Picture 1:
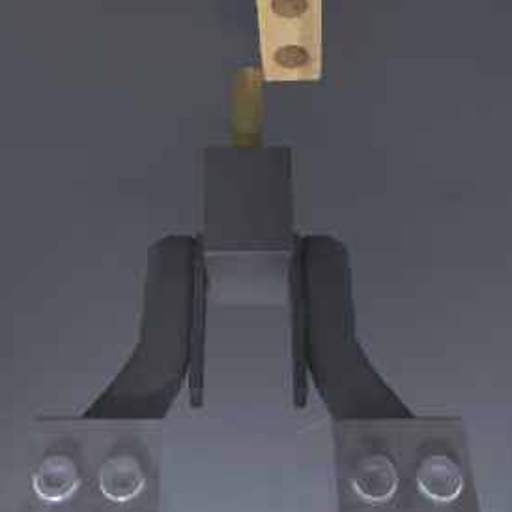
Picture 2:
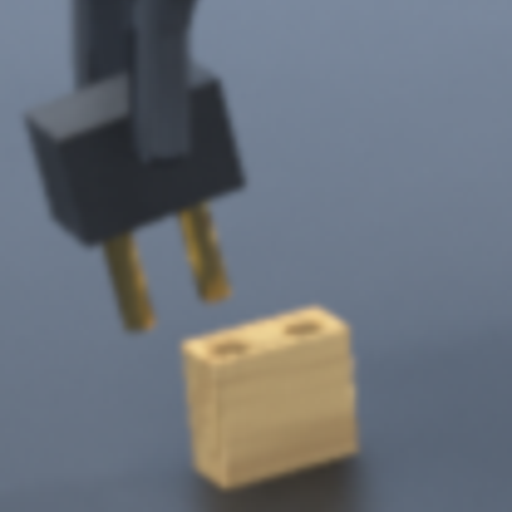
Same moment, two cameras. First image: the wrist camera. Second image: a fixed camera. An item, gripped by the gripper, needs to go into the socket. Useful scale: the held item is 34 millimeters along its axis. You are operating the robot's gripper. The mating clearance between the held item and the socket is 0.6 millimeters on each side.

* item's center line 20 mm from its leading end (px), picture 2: [144, 185]
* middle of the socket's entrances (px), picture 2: [265, 336]
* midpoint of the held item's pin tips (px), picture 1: [247, 94]
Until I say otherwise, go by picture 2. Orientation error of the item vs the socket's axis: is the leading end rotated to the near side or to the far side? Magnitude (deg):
4° to the far side
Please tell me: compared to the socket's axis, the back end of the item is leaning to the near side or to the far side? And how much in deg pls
4° to the near side
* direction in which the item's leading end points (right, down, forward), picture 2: [0.17, 0.82, 0.54]
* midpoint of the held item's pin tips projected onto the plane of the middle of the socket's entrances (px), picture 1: [247, 76]
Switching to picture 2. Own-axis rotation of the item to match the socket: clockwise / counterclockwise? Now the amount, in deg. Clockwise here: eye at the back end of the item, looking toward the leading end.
4° counterclockwise
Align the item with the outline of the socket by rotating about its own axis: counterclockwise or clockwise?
counterclockwise
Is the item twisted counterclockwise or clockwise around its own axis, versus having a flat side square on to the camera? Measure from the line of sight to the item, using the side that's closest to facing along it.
counterclockwise
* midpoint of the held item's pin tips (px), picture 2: [177, 310]
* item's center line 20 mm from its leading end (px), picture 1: [248, 199]
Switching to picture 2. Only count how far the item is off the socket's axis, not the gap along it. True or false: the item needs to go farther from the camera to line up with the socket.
False
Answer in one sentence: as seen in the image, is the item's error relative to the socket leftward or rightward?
Its error is leftward.
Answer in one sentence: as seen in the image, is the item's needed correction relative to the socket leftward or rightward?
Its needed correction is rightward.
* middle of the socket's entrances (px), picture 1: [290, 35]
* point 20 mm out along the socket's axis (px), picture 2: [253, 204]
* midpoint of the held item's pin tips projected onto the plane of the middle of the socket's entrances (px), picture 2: [180, 336]
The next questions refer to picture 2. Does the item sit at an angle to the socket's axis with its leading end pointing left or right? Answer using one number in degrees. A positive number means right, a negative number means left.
8
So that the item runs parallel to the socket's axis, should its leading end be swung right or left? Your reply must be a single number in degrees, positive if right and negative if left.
-8
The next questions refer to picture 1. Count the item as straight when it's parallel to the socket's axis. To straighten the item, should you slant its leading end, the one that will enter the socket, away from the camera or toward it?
away
